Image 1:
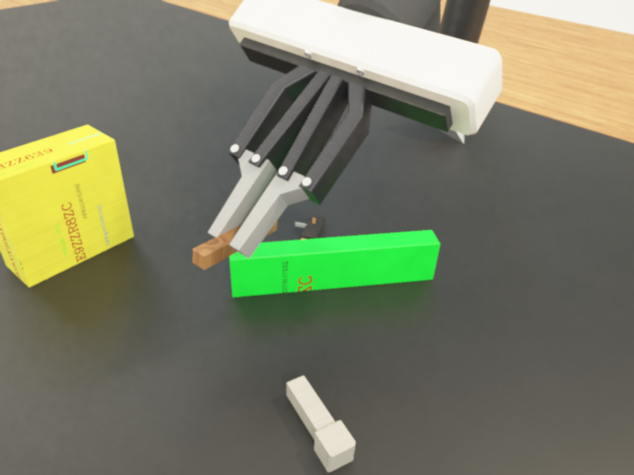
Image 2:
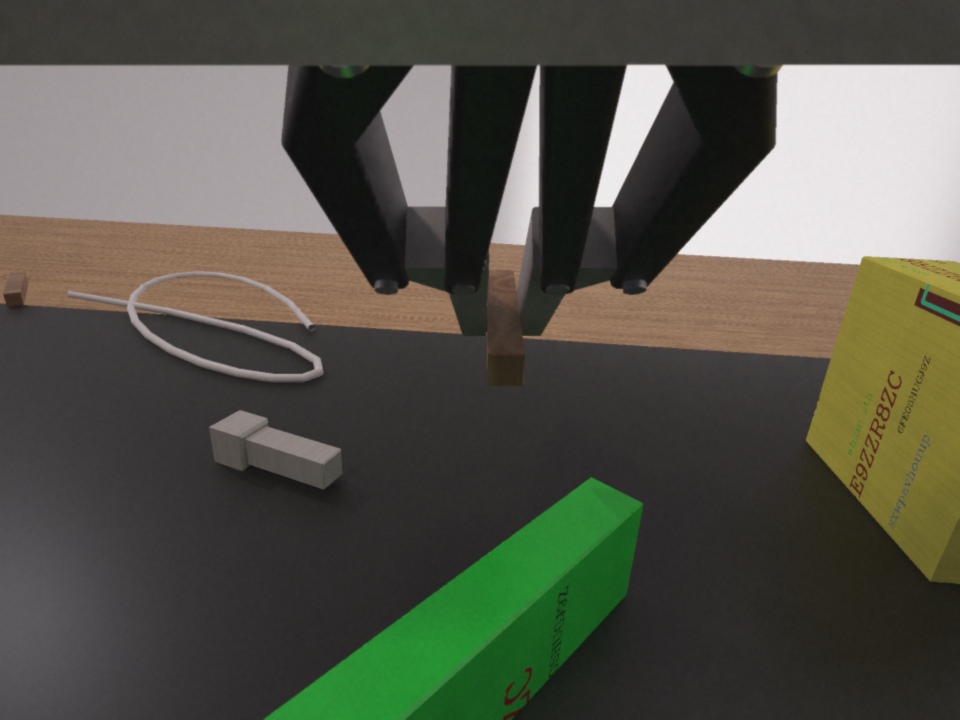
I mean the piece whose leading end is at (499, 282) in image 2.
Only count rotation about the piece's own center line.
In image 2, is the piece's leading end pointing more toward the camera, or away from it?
away
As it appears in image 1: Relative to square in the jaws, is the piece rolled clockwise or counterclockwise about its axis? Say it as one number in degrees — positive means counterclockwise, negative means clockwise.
0
